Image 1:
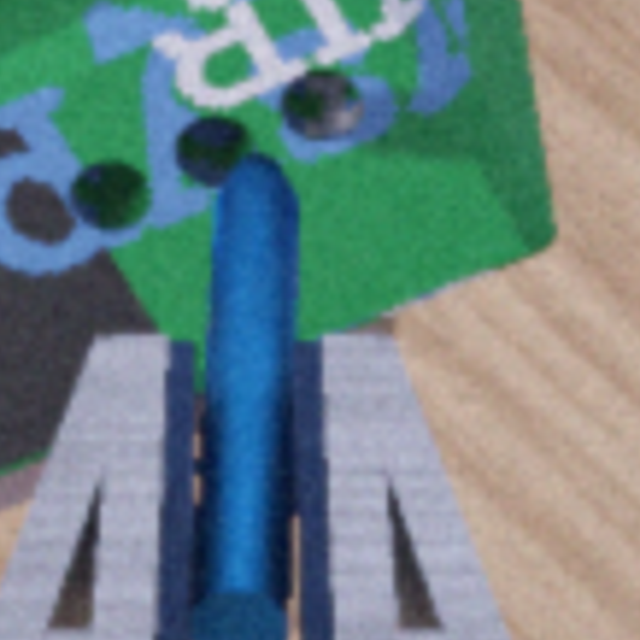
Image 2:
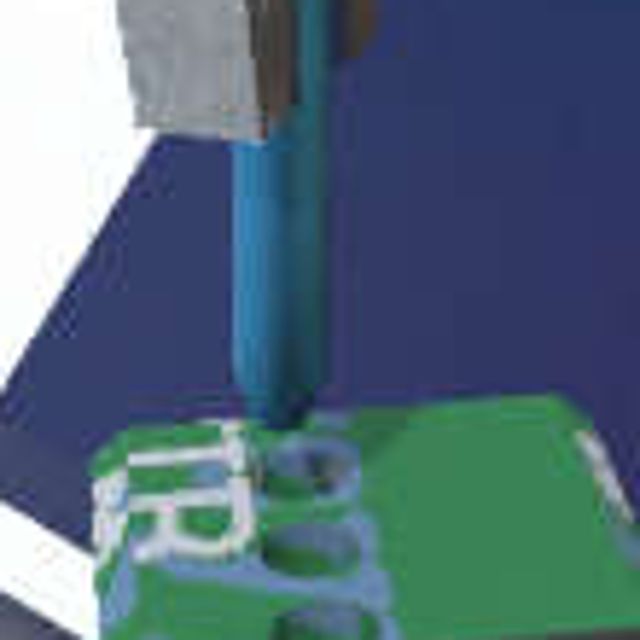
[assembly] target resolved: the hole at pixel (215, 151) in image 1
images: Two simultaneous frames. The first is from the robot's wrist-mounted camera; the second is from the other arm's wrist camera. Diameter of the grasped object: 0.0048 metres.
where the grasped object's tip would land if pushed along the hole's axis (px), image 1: (259, 116)
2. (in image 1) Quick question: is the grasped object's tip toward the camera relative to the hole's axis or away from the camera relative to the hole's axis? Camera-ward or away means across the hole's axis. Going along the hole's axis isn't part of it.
toward
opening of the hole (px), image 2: (310, 549)
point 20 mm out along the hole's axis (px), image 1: (206, 395)
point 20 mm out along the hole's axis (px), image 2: (300, 155)
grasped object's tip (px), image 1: (258, 171)
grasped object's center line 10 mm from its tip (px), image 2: (281, 229)
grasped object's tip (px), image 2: (281, 418)
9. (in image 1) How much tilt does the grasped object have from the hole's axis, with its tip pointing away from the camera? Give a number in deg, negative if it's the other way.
-2
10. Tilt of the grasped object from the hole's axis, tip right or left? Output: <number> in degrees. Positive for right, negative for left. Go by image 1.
1
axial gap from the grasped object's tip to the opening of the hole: 5.1 mm
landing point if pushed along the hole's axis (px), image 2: (283, 514)
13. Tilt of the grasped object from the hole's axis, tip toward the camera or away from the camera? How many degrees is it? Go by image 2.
away, 2 deg
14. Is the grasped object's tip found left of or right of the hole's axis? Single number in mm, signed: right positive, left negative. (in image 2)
-1.3
